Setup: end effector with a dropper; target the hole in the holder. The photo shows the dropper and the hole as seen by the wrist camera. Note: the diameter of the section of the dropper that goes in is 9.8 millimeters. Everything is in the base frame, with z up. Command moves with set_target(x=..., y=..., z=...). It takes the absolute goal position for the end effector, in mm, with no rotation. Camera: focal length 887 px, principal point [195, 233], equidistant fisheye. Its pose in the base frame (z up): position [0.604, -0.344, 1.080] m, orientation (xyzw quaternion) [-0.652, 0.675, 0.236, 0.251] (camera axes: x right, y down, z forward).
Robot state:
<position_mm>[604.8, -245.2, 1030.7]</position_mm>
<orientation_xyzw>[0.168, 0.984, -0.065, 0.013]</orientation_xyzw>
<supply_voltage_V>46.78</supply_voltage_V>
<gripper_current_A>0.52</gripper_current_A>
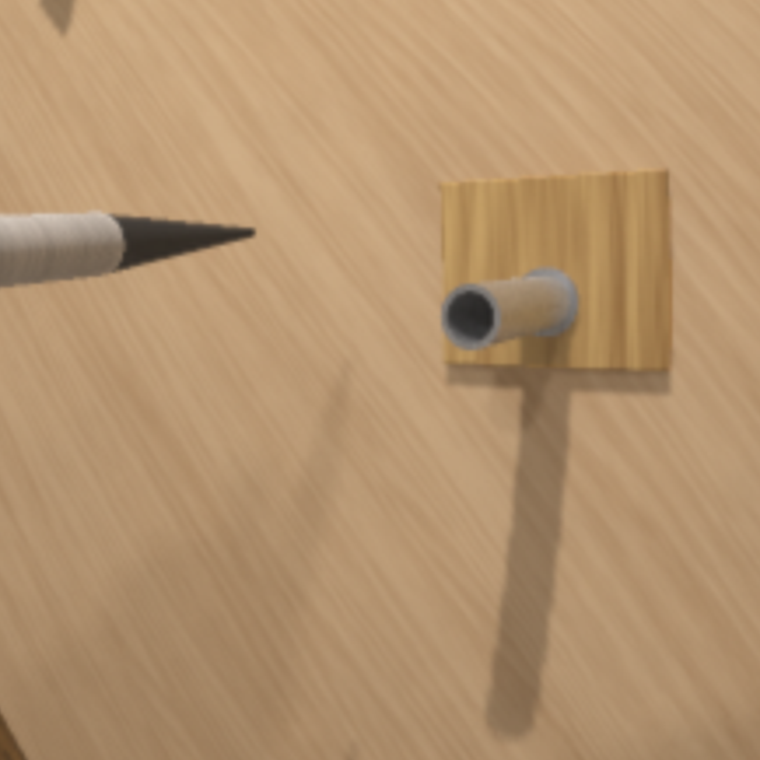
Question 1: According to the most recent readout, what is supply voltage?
46.78 V
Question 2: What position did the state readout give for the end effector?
[604.8, -245.2, 1030.7]
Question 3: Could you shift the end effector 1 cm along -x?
set_target(x=594.8, y=-245.2, z=1030.7)
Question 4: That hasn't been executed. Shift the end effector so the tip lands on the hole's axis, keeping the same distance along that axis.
set_target(x=586.6, y=-285.6, z=1030.7)
